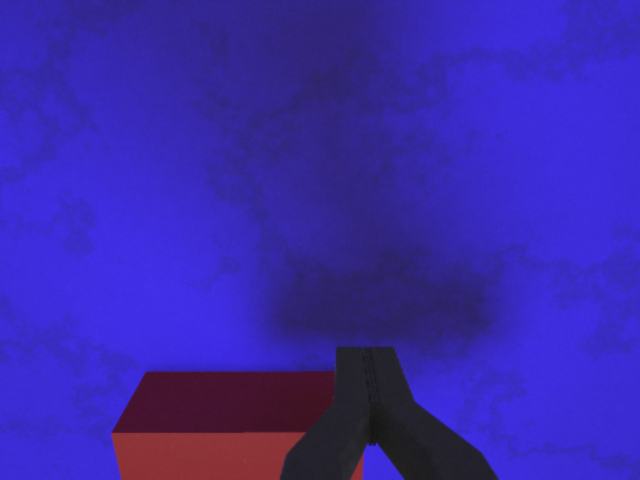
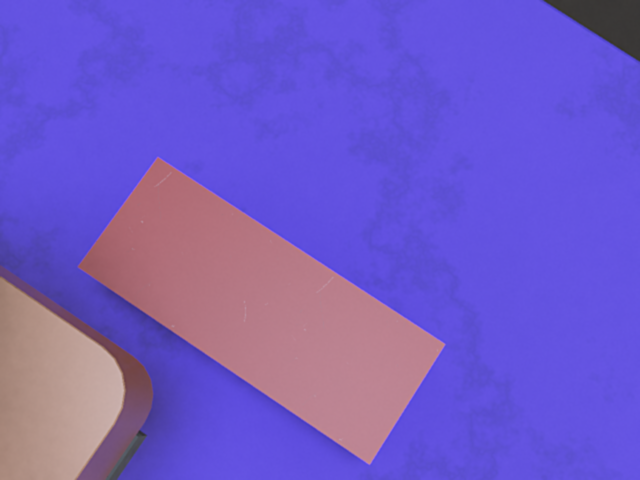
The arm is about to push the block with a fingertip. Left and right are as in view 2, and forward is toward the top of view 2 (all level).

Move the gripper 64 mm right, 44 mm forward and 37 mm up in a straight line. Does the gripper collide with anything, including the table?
No
